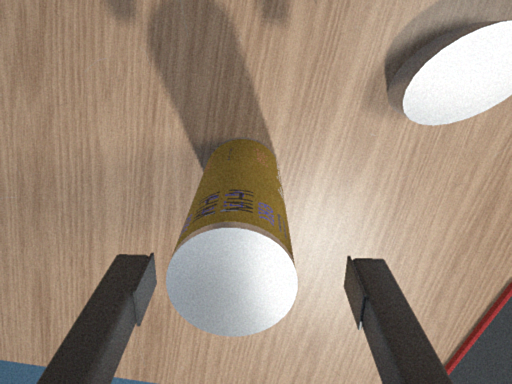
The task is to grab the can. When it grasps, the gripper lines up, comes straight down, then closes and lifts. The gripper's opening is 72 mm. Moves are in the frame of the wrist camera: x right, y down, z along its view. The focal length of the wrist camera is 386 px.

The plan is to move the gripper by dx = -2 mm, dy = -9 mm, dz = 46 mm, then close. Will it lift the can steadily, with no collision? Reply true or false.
true
